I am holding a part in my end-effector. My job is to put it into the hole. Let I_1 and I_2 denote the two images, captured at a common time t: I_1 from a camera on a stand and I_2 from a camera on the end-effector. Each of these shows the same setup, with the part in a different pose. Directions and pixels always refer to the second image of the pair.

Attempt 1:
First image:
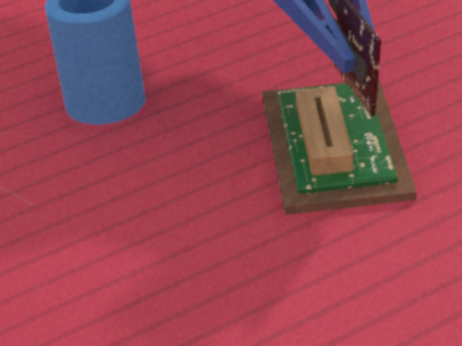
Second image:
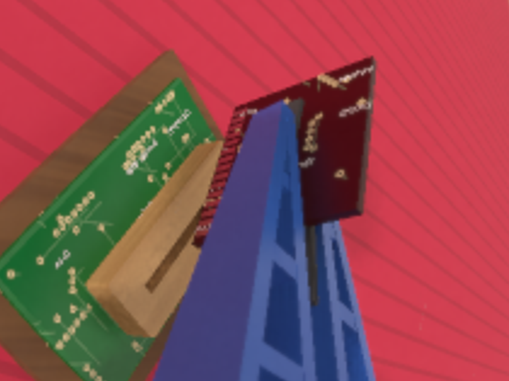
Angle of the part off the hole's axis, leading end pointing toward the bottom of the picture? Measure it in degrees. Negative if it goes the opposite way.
+5
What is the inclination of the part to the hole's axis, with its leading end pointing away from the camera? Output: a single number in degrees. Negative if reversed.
-1

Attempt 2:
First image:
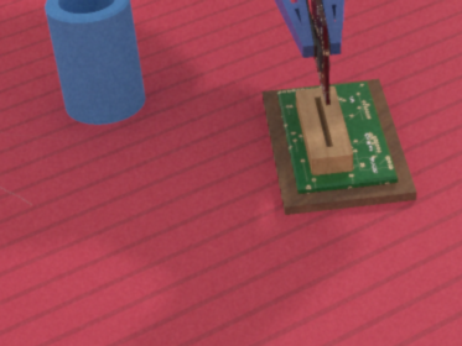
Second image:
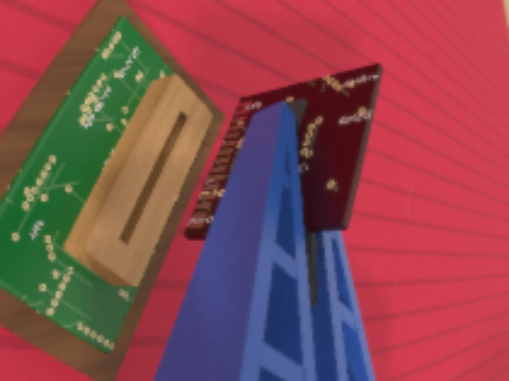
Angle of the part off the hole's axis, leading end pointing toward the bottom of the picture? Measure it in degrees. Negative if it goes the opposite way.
0
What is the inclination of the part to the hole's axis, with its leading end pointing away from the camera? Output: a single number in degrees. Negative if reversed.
0

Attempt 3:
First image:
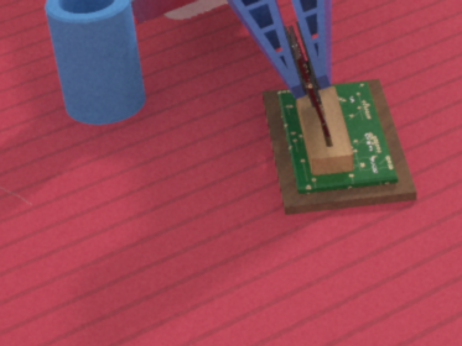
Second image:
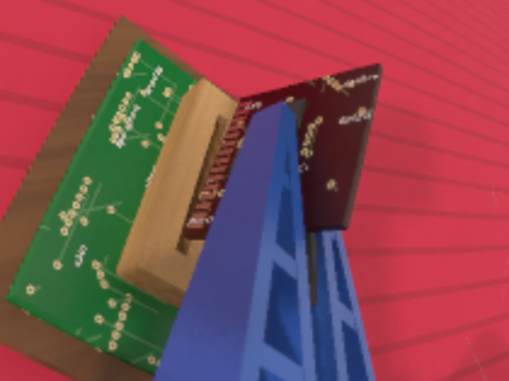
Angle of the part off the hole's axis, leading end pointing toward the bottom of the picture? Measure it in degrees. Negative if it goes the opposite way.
-19
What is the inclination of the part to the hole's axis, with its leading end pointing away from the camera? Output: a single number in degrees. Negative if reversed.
0

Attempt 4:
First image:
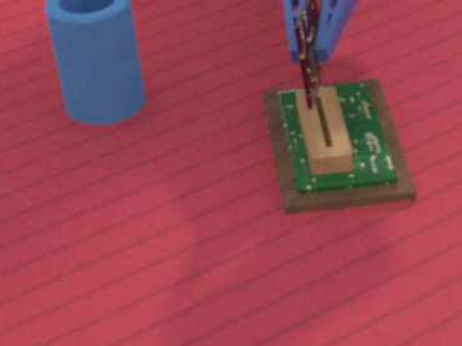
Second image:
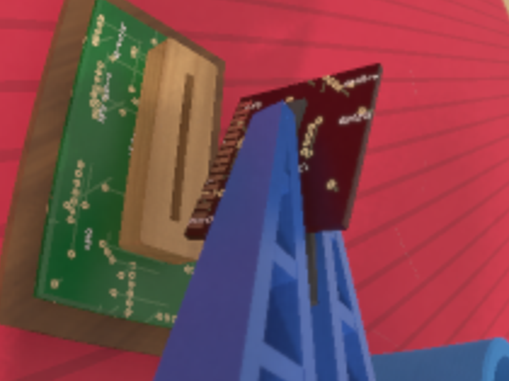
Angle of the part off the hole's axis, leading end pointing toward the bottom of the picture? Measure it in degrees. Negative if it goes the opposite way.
-8
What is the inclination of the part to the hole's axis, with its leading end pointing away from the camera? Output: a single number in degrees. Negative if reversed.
-1
